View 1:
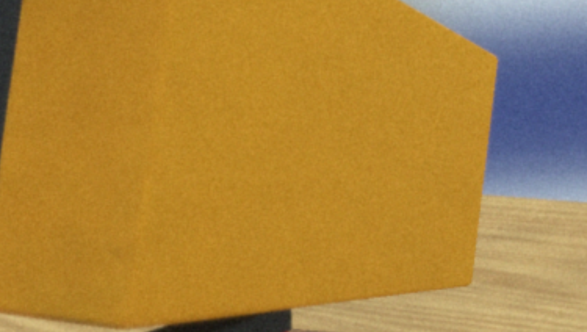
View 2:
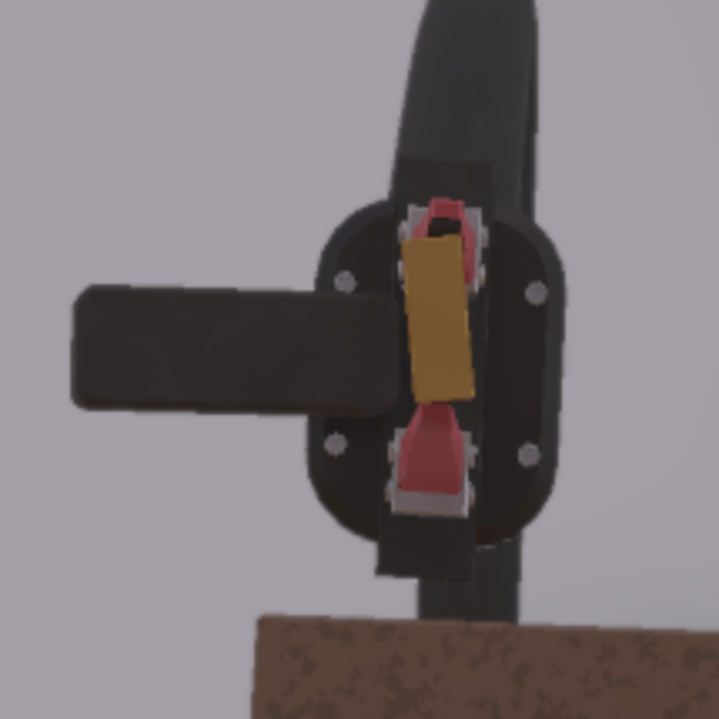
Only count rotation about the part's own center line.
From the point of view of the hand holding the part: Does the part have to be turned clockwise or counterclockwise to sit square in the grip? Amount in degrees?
Counterclockwise, 8 degrees

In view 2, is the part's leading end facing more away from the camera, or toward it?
Toward

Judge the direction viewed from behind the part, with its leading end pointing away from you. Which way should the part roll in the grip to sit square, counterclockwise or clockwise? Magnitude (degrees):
Counterclockwise, 8 degrees

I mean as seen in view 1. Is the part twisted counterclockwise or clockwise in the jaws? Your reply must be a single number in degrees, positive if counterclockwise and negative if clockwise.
-8
